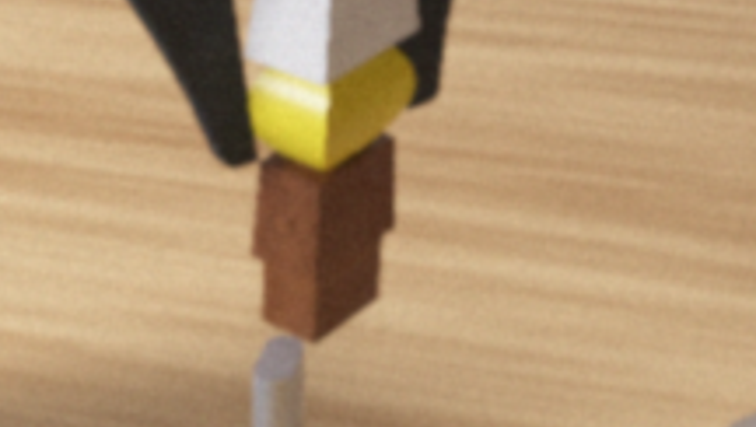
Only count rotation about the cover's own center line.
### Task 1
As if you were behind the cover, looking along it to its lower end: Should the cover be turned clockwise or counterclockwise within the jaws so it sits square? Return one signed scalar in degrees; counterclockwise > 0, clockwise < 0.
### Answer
-25.8
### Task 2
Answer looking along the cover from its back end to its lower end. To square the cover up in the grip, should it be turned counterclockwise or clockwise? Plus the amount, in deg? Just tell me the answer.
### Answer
Clockwise, 25.8°
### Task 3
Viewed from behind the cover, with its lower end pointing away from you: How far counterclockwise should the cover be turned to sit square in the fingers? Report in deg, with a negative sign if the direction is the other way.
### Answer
-25.8
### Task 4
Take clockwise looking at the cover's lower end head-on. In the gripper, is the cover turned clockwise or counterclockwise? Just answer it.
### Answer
Clockwise
